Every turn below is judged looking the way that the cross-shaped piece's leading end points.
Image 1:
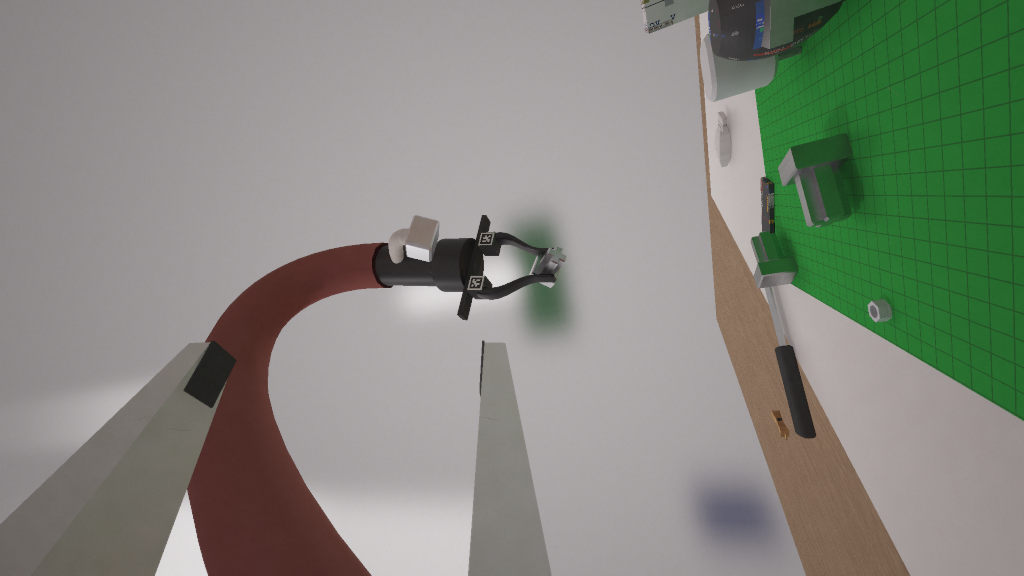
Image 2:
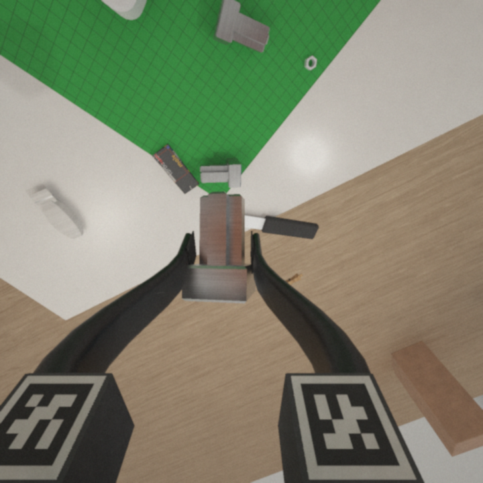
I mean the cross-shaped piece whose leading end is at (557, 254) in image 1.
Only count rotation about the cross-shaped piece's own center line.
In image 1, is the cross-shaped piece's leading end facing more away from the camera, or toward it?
Toward
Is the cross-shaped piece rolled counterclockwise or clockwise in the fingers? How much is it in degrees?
11 deg counterclockwise
